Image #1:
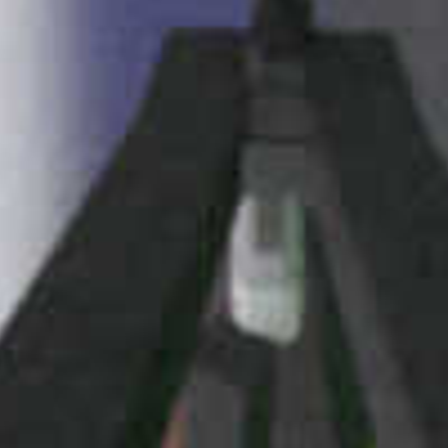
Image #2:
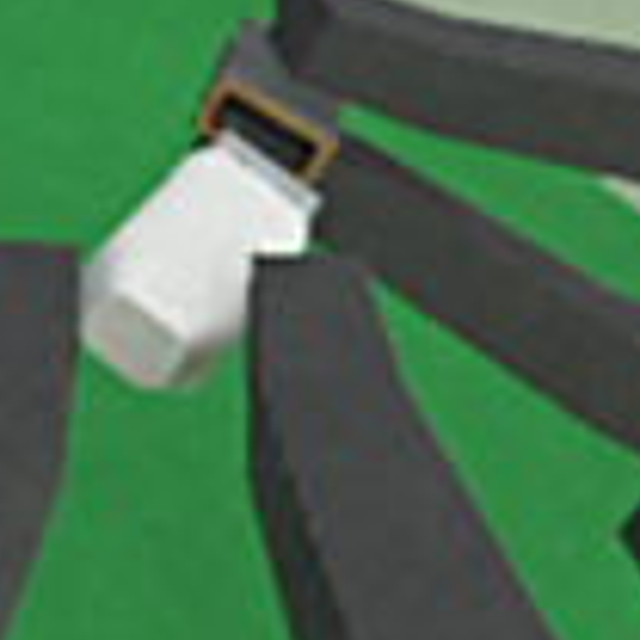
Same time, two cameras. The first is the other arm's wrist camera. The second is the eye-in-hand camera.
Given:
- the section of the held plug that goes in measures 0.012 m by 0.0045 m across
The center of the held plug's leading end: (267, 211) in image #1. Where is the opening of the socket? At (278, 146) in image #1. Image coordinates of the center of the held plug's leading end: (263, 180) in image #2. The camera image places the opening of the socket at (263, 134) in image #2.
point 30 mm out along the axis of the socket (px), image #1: (276, 257)
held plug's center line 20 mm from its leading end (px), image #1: (267, 259)
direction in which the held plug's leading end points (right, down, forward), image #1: [0.00, -0.54, -0.84]
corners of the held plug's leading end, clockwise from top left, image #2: (228, 130), (321, 199), (297, 231), (205, 162)
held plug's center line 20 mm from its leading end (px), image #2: (213, 241)
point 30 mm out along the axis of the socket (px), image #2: (232, 243)
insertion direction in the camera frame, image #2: [0.16, -0.29, 0.94]
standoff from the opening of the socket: 15 mm
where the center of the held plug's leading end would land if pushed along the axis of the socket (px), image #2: (276, 129)
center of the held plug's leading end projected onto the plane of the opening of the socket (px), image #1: (268, 152)
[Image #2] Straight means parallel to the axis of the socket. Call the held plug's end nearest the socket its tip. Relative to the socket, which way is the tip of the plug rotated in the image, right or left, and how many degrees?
Right, 9 degrees
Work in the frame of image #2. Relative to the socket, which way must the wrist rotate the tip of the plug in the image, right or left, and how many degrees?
Left, 9 degrees
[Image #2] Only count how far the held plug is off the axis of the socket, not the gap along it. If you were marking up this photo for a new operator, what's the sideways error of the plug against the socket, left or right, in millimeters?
Right, 1 mm
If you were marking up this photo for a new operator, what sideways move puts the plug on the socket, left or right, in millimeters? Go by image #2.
Left, 1 mm
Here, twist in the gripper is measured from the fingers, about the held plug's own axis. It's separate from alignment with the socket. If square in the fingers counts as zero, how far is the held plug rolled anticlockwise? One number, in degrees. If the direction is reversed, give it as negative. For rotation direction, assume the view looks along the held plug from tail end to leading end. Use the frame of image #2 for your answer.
-31
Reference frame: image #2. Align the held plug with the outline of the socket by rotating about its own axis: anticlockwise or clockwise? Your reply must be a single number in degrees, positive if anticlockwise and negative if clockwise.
2
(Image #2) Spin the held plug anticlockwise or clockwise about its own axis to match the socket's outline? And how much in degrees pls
2 degrees anticlockwise
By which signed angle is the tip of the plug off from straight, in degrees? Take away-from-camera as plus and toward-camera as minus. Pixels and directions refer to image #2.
+3°
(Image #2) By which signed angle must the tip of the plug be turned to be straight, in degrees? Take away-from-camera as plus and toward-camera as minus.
-3°
